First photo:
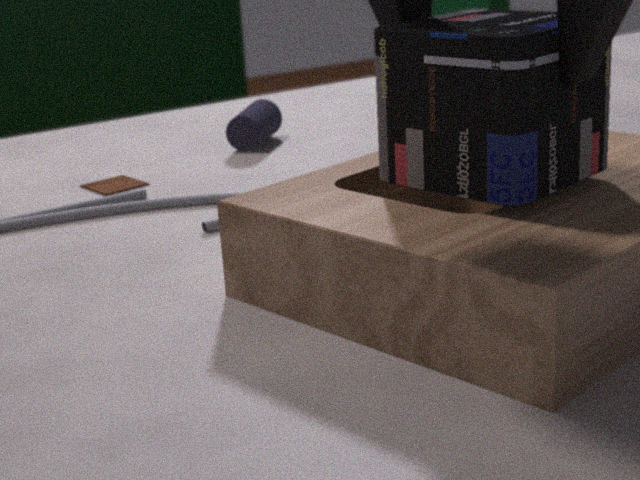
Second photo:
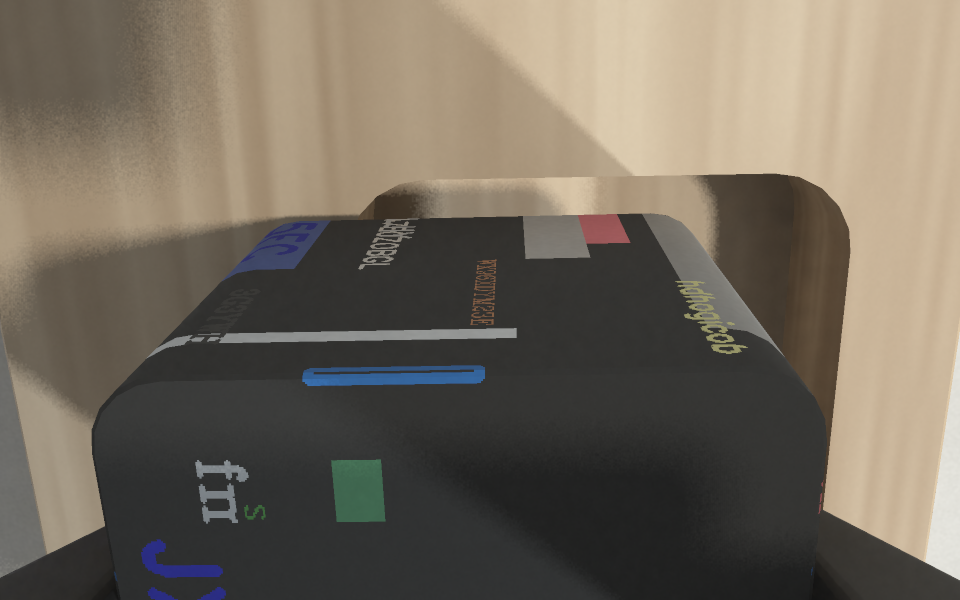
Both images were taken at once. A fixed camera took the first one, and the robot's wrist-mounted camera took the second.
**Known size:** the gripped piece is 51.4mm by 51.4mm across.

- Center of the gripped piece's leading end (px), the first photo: [492, 173]
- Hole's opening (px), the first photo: [455, 177]
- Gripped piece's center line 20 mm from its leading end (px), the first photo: [492, 107]
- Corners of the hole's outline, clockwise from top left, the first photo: [321, 184], [440, 145], [590, 169], [476, 217]
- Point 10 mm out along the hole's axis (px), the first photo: [455, 145]
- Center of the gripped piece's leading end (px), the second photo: [480, 422]
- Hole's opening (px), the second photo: [594, 410]
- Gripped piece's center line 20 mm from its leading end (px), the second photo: [475, 509]
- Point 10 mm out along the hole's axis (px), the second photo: [601, 448]
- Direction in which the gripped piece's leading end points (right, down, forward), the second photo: [0.03, -0.32, 0.95]
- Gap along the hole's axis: 3.4 mm
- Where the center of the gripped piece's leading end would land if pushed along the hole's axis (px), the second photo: [481, 410]
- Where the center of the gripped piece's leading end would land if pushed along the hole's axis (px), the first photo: [492, 184]

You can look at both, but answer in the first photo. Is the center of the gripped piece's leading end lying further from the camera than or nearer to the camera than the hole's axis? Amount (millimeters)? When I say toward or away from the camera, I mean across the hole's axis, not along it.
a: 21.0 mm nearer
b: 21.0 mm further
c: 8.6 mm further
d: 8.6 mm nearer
d

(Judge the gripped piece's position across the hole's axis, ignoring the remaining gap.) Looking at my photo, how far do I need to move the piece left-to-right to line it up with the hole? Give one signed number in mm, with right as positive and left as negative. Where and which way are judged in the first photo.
-11.2 mm

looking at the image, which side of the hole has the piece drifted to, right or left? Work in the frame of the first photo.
right

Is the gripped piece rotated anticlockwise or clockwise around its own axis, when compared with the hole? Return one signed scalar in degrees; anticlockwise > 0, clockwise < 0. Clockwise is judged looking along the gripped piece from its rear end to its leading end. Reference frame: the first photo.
0.3

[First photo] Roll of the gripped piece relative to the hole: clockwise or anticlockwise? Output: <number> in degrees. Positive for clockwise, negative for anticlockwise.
-0.3

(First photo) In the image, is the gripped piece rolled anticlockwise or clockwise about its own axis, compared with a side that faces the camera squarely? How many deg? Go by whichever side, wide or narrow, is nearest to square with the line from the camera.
35.2° clockwise

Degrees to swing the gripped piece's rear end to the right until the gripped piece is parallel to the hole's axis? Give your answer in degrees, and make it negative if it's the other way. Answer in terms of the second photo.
0.0
